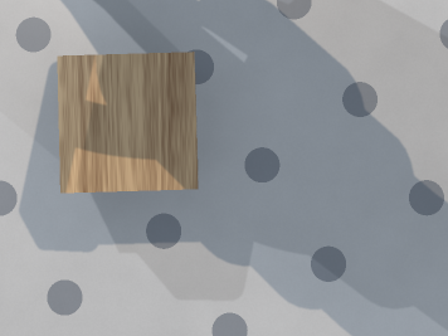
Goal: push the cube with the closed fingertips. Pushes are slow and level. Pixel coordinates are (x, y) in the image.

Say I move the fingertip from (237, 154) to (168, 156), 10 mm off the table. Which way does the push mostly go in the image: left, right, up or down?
left

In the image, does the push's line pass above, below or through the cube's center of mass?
Below it

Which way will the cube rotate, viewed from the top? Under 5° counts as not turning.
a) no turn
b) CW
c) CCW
b
